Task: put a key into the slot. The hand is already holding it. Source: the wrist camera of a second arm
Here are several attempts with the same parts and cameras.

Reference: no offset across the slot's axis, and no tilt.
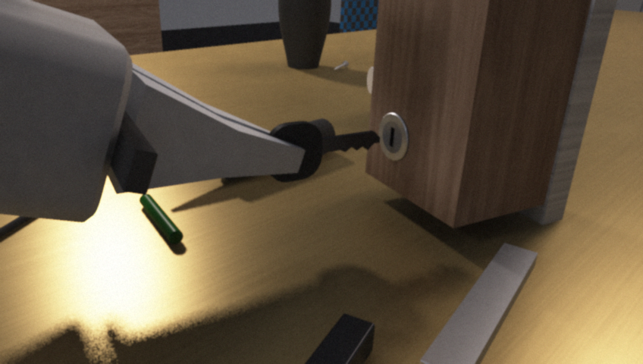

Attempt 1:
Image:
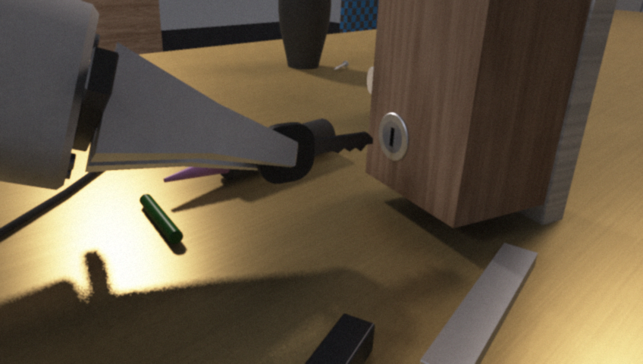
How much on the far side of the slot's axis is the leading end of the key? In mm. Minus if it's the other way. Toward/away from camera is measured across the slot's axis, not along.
0.0
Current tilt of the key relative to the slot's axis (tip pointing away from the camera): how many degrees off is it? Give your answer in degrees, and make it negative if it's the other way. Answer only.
0
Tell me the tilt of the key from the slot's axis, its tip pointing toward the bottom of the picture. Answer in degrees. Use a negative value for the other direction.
0
